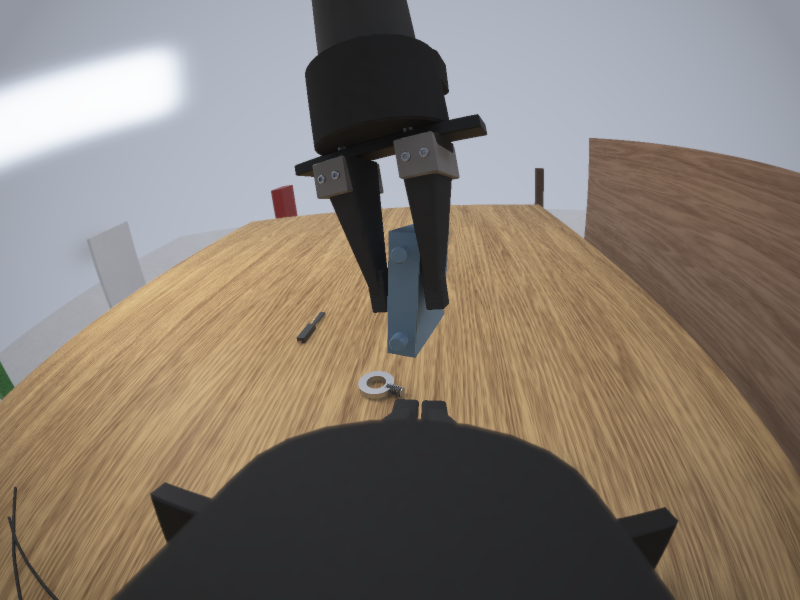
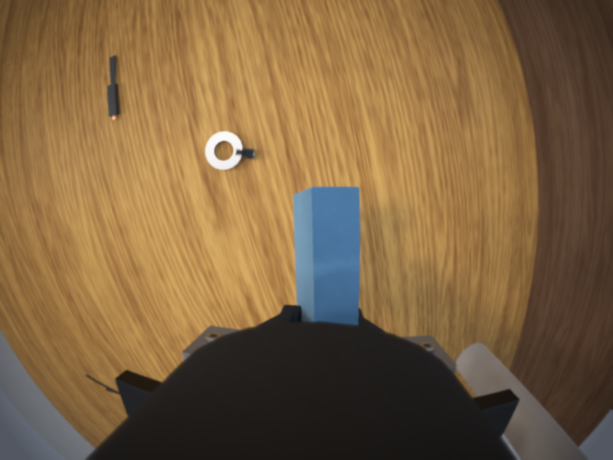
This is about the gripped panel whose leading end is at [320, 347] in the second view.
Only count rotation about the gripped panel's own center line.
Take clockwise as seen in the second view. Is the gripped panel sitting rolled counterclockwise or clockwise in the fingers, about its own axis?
counterclockwise
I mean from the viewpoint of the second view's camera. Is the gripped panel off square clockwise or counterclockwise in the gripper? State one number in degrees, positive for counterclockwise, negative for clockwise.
+12
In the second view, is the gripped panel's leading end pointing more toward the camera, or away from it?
away
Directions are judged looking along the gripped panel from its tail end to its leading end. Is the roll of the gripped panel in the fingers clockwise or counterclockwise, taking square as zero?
counterclockwise
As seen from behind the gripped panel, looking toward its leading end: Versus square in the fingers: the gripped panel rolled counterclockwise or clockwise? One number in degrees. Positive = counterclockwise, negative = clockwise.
+12
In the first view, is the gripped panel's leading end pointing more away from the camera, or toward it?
toward
